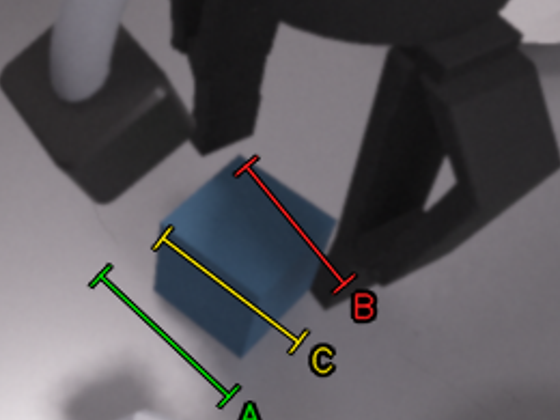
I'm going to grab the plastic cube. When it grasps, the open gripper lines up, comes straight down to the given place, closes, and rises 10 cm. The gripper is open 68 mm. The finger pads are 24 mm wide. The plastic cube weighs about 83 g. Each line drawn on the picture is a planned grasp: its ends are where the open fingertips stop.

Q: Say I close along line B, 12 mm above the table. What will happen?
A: It slips out as the fingers close.
